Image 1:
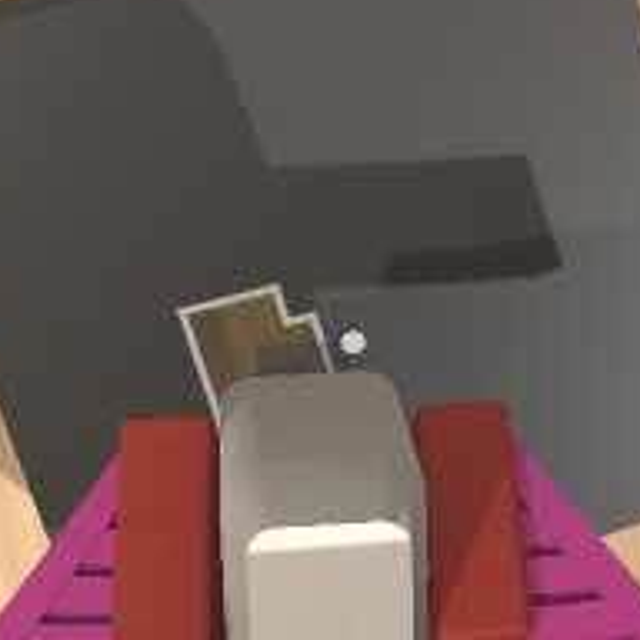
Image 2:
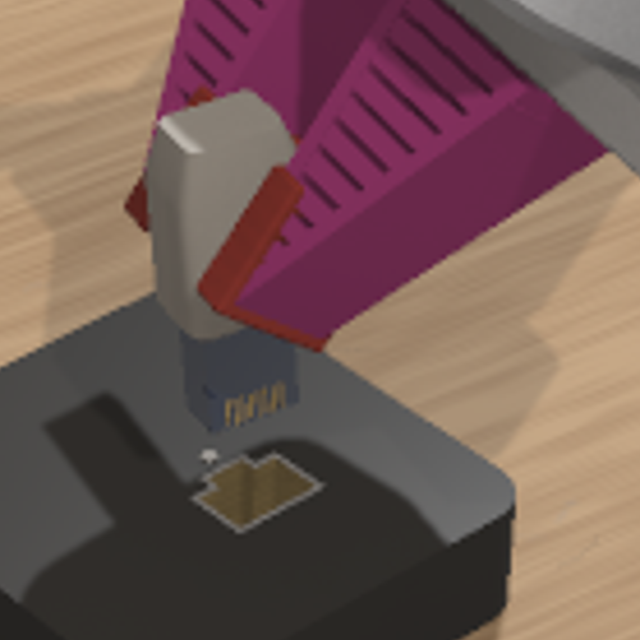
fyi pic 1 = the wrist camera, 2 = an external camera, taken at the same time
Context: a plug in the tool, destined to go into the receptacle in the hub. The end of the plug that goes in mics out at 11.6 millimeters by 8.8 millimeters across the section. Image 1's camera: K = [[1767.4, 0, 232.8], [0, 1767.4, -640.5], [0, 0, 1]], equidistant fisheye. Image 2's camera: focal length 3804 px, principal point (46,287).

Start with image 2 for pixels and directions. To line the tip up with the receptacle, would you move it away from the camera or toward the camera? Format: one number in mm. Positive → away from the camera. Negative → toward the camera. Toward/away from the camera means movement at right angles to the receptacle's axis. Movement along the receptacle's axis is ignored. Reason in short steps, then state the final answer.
Image 2: tip at (242,405), receptacle at (257,492)
Image 1: tip at (301,409), receptacle at (251,367)
Let g be the gap along the axis, d the offset away from image 2's camera, and s the offset to the right in image 2
s ≈ -2.1 mm
In image 2 it looks 10.1 mm out along the axis: 0.78 g + 0.62 d = 10.1
In image 1 it looks 4.2 mm across the axis (right is positive): 0.93 d - 0.36 s = 4.2
Solving: g = 10.0 mm, d = 3.7 mm
=> -3.7
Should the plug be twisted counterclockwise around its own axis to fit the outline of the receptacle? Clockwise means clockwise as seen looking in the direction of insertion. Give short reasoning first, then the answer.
Across its tip, its midline runs from (199,421) to (286,390)
Matched to the receptacle, that would run from (206,427) to (279,384)
So it's rolled about 14° clockwise
=> yes
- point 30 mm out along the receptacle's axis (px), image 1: (236,522)
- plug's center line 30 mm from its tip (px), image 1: (322,556)
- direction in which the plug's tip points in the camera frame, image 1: [-0.01, 0.26, 0.96]
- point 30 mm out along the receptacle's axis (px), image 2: (264,284)
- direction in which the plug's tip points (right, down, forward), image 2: [0.09, 0.82, 0.56]
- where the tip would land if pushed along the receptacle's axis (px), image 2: (240,472)
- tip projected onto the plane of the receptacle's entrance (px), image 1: (302,365)
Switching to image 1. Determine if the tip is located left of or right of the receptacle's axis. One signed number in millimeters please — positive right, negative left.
4.2
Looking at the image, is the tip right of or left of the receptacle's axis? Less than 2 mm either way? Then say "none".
right
